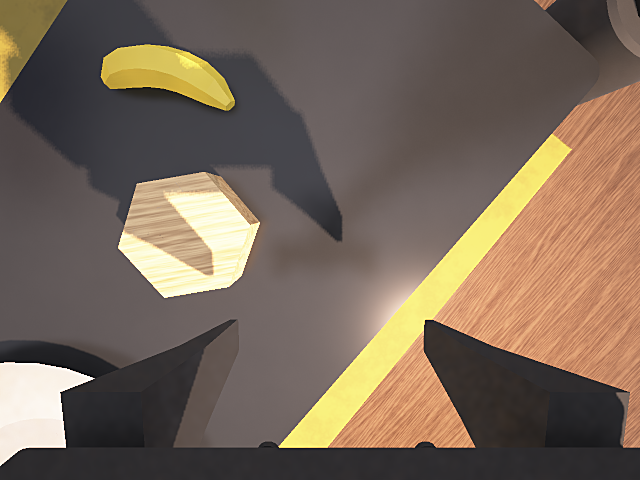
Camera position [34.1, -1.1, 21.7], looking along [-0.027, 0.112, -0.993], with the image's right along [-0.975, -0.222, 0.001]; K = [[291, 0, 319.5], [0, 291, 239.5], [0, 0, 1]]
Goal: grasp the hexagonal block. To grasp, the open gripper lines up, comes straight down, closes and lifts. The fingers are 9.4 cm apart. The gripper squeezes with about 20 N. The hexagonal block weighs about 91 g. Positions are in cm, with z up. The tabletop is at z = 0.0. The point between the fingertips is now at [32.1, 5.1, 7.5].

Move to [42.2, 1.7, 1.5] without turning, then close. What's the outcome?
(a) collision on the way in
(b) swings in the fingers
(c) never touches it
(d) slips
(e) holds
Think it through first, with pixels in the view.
Open fingertips: [128, 221] and [264, 221]
Their height above the table: 1.5 cm
Way in: clear.
The fingers overlap it by 1.6 cm from their tips.
Width at the pads: 8.2 cm
Once gripped, the pads press on it about 10° from head-on.
Weight: about 91 g
Center of mass: [194, 234], 0.9 cm horizontally from the middle of where it's gripped
The pads can hold that.
Answer: e

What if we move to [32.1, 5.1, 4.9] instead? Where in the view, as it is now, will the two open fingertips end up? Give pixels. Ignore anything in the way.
[251, 315] and [408, 315]

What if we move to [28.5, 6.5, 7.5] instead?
[301, 376] and [483, 376]
